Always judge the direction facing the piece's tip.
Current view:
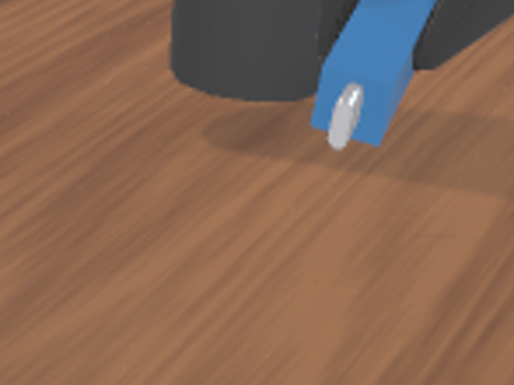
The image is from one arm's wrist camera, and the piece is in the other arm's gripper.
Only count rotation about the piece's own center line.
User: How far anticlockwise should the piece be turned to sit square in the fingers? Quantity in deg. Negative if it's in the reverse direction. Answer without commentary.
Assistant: 13
